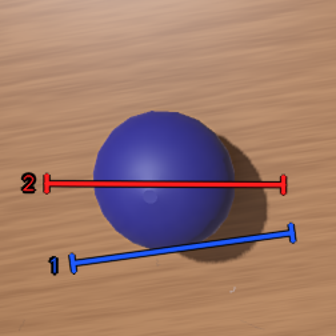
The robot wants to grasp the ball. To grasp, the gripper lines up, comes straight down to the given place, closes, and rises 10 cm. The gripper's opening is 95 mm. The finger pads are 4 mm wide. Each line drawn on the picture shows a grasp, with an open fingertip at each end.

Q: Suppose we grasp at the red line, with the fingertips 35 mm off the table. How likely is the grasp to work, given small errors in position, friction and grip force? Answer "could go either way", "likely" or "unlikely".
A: likely
